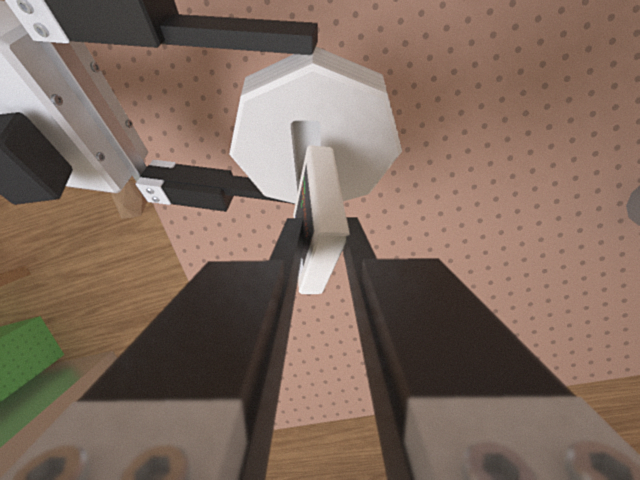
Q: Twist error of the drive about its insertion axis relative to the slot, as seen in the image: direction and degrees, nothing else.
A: clockwise 12°
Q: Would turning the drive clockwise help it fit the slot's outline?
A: No.
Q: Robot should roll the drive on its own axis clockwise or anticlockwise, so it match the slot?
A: anticlockwise
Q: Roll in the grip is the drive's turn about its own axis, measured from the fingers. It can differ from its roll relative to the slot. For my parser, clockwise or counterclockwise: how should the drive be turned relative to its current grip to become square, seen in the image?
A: counterclockwise
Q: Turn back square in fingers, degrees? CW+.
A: -12°
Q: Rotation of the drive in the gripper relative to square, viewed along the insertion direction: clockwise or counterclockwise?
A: Clockwise
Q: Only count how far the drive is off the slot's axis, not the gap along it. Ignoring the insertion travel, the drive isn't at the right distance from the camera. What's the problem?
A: It's too far from the camera.
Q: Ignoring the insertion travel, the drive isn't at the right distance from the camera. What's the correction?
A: Bring it closer to the camera.
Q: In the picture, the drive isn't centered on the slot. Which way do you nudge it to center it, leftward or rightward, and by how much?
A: Leftward, 2 mm
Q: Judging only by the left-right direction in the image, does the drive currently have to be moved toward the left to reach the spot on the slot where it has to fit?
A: Yes
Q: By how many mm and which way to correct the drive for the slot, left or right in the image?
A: 2 mm left
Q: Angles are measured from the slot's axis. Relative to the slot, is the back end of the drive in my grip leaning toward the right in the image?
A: Yes
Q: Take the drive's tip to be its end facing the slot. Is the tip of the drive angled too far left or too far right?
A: Too far left
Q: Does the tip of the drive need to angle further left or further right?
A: Further right
